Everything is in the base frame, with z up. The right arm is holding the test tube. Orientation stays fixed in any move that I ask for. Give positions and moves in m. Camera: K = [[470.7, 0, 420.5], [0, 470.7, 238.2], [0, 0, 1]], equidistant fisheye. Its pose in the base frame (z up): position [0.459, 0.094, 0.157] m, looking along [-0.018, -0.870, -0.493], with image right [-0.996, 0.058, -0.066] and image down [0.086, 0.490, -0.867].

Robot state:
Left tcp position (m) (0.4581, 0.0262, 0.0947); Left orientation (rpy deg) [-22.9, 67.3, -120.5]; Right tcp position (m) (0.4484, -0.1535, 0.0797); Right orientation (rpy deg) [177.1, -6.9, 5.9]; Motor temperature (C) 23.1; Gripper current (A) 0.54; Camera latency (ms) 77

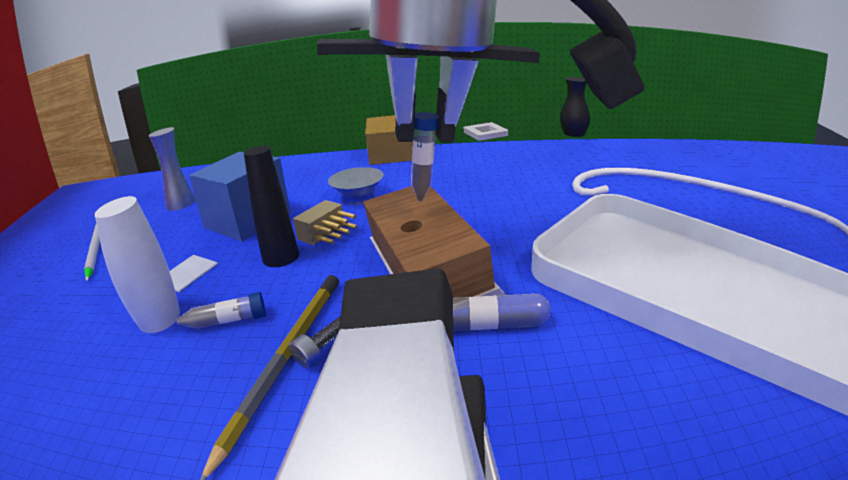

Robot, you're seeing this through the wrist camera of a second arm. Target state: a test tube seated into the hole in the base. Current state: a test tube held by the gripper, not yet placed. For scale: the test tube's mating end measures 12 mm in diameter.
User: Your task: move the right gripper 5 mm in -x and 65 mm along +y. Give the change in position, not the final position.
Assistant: (-0.0050, 0.0650, 0.0000)
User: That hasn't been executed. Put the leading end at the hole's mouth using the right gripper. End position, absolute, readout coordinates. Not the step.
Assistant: (0.4547, -0.1430, 0.0695)
